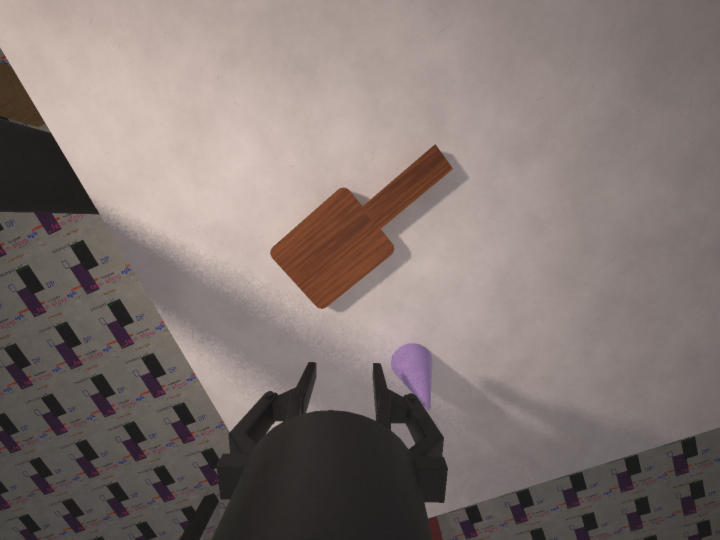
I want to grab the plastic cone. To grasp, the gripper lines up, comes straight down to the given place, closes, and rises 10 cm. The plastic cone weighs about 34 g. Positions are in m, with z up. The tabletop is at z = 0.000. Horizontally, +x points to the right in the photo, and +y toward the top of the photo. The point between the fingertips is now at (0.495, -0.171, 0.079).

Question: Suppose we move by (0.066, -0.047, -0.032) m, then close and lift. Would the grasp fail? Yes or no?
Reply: No
